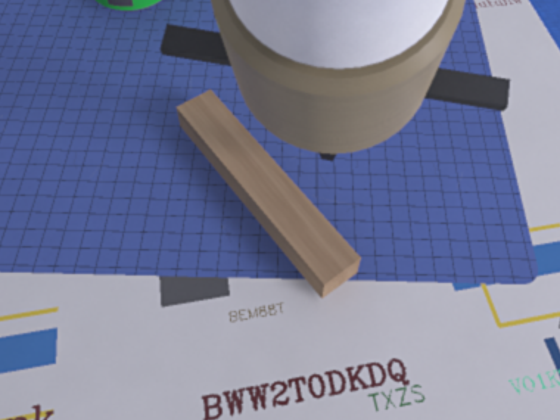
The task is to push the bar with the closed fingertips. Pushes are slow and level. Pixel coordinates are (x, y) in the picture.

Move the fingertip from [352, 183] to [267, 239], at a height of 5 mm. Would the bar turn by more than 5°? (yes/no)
yes
